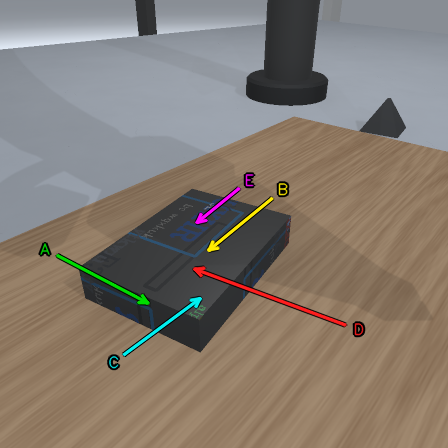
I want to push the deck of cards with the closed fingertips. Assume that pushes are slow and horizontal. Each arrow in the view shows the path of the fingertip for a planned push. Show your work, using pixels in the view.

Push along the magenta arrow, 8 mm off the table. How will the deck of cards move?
Center of mass: (195, 254)
Path: (238, 188) to (197, 222)
Looking along the push, its line passes 16 mm right of the center of mass.
Pushing on the right turns it counterclockwise.
Answer: It slides, and turns counterclockwise by about 15° (seen from above).
